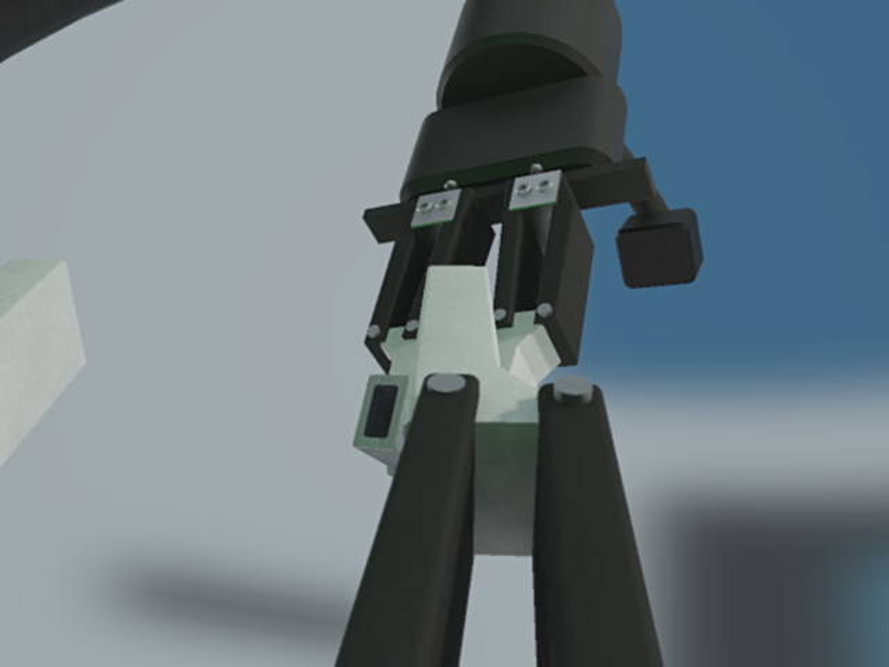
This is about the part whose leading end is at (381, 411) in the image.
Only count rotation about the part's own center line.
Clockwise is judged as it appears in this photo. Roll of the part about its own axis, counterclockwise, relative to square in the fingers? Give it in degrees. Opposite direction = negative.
-8

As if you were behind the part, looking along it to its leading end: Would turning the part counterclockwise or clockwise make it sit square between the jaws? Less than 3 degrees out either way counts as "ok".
clockwise
